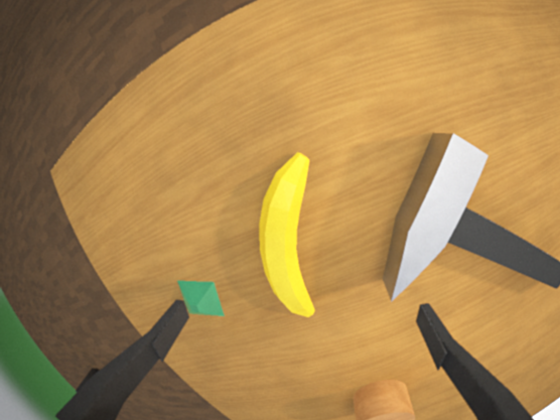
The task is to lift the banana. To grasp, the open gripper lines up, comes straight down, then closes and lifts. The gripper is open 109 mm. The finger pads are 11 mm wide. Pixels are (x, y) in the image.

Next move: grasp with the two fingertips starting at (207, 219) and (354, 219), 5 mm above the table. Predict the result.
It's held firmly, and lifts cleanly.
